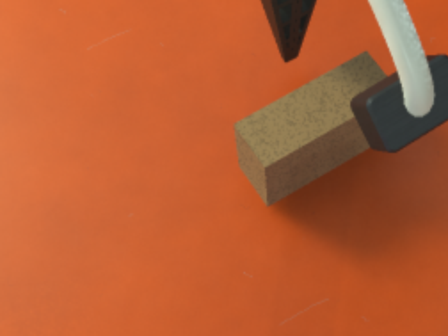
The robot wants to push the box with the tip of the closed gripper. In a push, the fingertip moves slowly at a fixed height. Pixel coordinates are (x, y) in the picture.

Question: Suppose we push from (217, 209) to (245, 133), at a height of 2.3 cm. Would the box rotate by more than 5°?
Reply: Yes
